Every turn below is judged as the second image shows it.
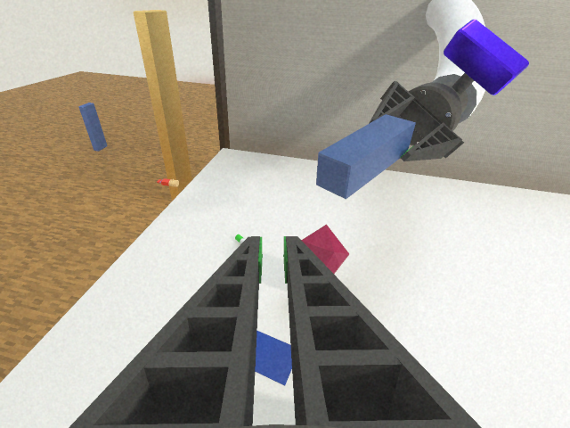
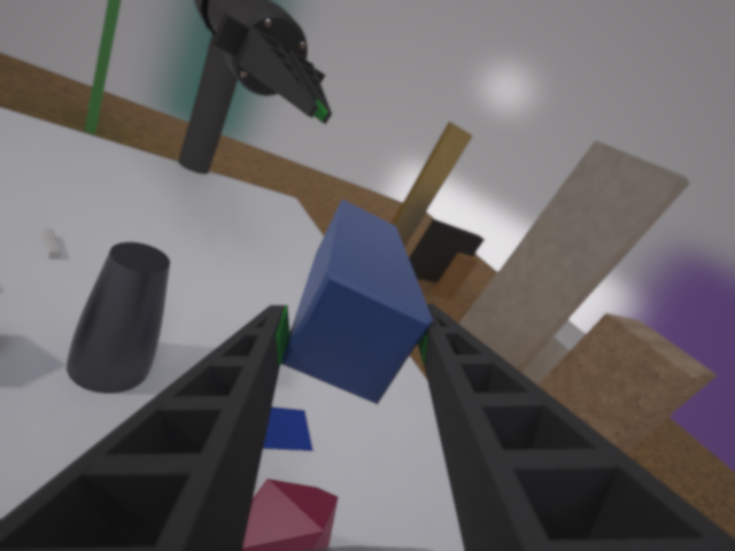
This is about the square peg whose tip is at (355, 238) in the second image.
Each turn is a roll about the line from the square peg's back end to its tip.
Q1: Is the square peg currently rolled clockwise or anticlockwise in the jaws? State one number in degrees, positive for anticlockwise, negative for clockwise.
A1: -27
